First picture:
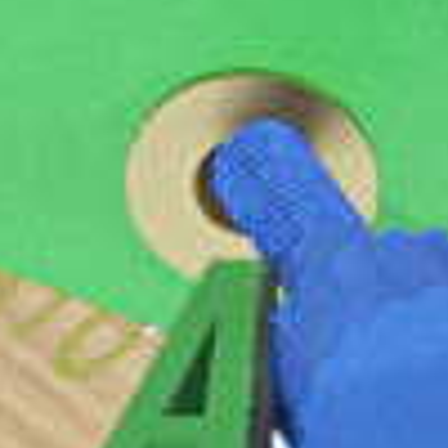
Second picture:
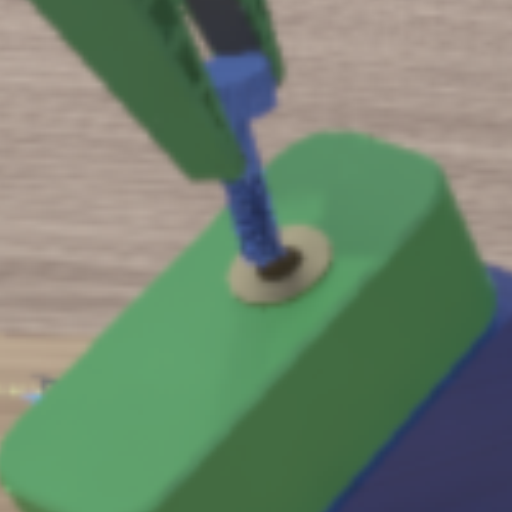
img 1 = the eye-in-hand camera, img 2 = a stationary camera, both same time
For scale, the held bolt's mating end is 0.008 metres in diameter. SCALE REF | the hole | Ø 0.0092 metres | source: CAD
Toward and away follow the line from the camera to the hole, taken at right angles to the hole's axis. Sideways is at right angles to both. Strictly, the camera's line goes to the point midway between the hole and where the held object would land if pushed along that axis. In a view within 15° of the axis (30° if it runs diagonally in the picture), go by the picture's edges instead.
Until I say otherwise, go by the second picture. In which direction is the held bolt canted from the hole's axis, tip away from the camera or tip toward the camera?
toward
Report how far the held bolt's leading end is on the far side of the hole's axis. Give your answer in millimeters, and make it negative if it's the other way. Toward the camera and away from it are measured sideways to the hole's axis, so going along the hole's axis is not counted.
2
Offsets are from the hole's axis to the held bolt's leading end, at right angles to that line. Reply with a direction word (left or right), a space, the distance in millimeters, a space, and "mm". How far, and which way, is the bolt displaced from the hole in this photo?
left 2 mm
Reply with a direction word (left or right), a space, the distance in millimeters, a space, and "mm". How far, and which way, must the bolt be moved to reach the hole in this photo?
right 2 mm
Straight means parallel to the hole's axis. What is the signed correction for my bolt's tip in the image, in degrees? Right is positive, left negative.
11°
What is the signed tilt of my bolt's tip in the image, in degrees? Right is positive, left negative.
-11°
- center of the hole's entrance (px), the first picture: [252, 187]
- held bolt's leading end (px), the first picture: [260, 165]
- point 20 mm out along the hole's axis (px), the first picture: [238, 332]
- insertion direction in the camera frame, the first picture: [0.00, -0.58, 0.81]
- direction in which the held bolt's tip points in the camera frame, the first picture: [-0.37, -0.52, 0.77]
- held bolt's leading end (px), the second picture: [263, 255]
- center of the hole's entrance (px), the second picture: [279, 264]
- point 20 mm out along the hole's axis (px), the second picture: [239, 184]
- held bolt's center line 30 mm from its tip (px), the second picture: [221, 100]
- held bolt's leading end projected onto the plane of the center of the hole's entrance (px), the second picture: [266, 261]
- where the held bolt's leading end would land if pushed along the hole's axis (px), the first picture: [261, 155]
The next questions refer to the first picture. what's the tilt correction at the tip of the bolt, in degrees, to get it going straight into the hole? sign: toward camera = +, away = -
+4°
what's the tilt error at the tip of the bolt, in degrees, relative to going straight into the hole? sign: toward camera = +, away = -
-4°
